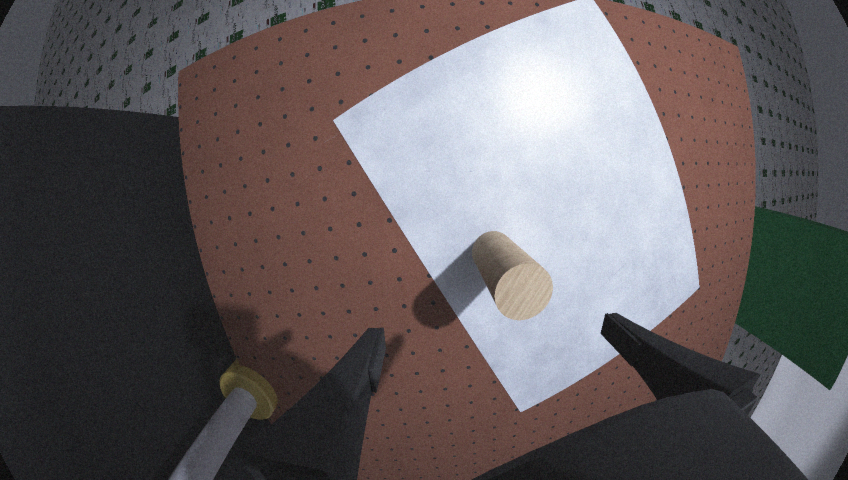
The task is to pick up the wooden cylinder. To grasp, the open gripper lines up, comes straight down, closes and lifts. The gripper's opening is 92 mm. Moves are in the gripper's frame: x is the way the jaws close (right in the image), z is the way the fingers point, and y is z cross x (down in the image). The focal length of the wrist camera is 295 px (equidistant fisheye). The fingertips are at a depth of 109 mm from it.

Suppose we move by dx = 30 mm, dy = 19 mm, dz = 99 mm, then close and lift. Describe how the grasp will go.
It's held firmly, and lifts cleanly.

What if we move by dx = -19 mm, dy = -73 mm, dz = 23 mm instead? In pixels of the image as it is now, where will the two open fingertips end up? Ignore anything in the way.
(339, 148) and (557, 147)

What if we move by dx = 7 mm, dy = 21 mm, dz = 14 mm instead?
(408, 359) and (591, 344)
